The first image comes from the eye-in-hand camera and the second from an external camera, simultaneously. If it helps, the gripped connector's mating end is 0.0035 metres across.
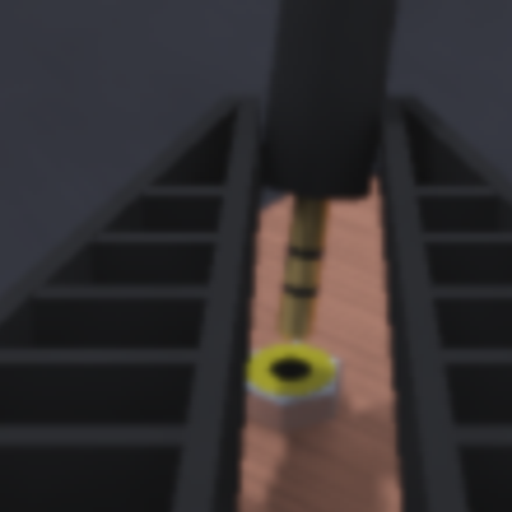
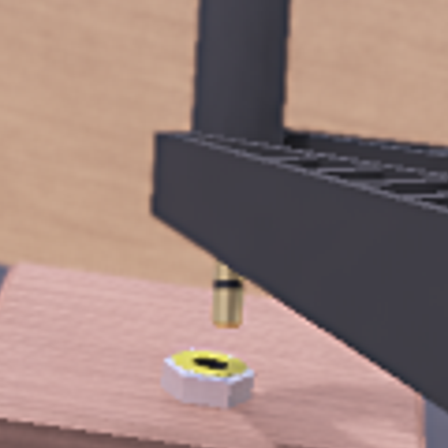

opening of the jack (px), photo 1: (290, 369)
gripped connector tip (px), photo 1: (293, 337)
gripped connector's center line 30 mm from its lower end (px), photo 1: (337, 12)
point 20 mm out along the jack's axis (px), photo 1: (288, 182)
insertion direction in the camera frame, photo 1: [0.00, 0.89, 0.46]
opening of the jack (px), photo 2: (210, 363)
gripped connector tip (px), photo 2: (226, 327)
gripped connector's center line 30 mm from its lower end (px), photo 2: (241, 55)
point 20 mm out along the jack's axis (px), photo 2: (234, 190)
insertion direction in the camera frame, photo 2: [-0.14, 0.94, 0.32]
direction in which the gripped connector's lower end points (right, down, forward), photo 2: [-0.06, 1.00, 0.00]
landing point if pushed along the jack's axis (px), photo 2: (220, 368)
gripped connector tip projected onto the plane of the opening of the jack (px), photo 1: (294, 379)
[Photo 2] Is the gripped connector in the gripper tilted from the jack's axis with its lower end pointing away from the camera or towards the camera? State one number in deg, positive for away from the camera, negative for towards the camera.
-19
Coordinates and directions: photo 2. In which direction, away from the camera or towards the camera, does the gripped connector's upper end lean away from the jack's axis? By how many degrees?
away, 19 deg
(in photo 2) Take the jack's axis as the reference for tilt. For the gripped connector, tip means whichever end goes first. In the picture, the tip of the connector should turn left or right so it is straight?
left
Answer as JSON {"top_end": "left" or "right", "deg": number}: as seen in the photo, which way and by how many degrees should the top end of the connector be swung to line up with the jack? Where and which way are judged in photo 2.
{"top_end": "right", "deg": 5}
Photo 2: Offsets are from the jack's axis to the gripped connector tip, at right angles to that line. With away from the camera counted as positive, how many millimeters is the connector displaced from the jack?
-1.0 mm
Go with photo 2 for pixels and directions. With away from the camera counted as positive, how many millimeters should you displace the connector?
1.0 mm
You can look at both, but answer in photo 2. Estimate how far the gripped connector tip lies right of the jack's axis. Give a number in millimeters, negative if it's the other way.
1.2
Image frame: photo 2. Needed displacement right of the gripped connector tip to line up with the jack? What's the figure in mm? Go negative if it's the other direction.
-1.2
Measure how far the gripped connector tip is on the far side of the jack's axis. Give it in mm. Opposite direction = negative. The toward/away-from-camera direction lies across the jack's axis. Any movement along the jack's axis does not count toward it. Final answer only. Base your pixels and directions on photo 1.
-1.6
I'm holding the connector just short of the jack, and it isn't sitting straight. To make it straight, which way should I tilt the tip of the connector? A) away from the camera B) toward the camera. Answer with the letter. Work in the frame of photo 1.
A
